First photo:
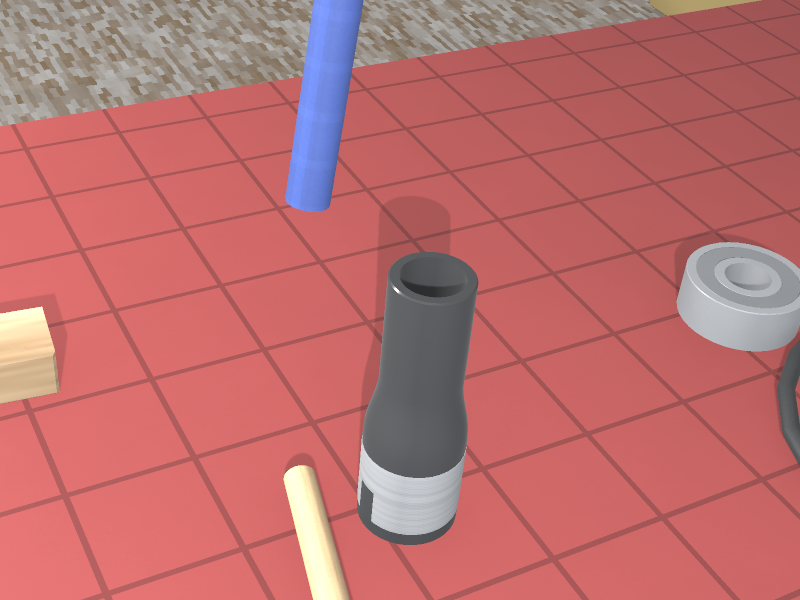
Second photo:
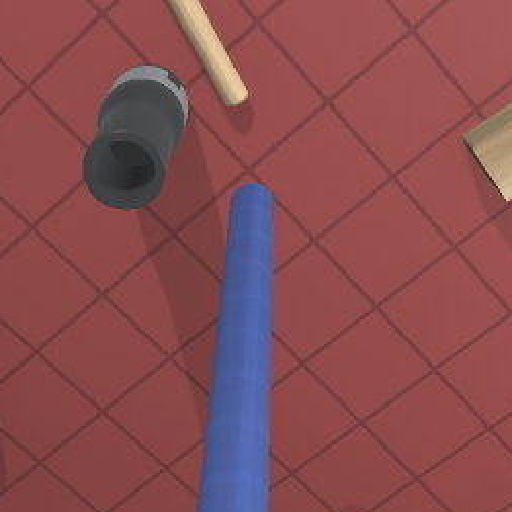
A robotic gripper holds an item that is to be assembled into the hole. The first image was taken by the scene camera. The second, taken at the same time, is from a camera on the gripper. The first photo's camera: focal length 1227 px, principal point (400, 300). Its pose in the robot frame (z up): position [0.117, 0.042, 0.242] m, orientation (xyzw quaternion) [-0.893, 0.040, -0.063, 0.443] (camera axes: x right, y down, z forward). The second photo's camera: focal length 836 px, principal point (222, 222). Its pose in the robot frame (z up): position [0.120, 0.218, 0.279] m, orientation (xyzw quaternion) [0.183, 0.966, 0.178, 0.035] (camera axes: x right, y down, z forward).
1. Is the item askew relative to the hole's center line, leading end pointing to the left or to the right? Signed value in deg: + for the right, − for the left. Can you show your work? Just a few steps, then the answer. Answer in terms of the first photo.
Leading end at (307, 201)
30 mm back along its center line: (326, 79)
If it were straight, that would be at (312, 85)
The difference has a component of 13.0 px to the right
At about 4.54 px/mm, that's 13.0 / 4.54 = 2.9 mm
Its back end leans asin(2.9 / 30) = 6° that way, so its leading end points to the left
Answer: -6
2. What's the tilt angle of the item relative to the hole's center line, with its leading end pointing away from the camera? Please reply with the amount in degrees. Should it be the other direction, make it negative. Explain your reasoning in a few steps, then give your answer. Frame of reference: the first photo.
If it were straight, the item would be seen about 57° from end-on
It's seen about 66° from end-on
Its back end leans 66 - 57 = 9° further from the camera, so its leading end points nearer to the camera
Answer: -9
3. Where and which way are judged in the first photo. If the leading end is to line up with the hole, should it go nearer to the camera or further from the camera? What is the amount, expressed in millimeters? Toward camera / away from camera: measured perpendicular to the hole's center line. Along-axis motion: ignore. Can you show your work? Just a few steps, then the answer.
The first photo: leading end at (307, 201), hole at (433, 276)
The second photo: leading end at (252, 202), hole at (123, 171)
Let g be the gap along the axis, d the offset away from the first photo's camera, and s the offset to the right in the first photo
s ≈ -30.5 mm
In the first photo it looks 14.1 mm out along the axis: 0.81 g + 0.58 d + 0.04 s = 14.1
In the second photo it looks 31.8 mm across the axis (right is positive): 0.57 d - 0.82 s = 31.8
Solving: g = 10.4 mm, d = 11.9 mm
Answer: nearer, 11.9 mm
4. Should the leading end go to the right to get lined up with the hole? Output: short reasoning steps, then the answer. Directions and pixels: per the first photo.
Leading end at (307, 201), hole at (433, 276)
Gap along the axis ≈ 10.3 mm
Pushed straight in, it lands at (306, 238)
Its miss has a component of 129.7 px to the left
Scale that way ≈ 4.25 px/mm
Offset = 129.7 / 4.25 = 30.5 mm
Answer: yes
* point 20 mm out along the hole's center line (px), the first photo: (441, 203)
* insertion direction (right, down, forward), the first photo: [-0.08, 0.80, 0.60]
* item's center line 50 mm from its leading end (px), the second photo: (244, 327)
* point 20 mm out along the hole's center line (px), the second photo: (114, 197)
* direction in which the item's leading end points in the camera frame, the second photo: [0.06, -0.50, 0.86]
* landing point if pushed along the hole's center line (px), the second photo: (251, 189)
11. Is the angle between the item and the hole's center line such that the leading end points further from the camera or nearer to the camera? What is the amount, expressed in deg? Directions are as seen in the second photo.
nearer, 10 degrees
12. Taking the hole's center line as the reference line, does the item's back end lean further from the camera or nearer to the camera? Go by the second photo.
further
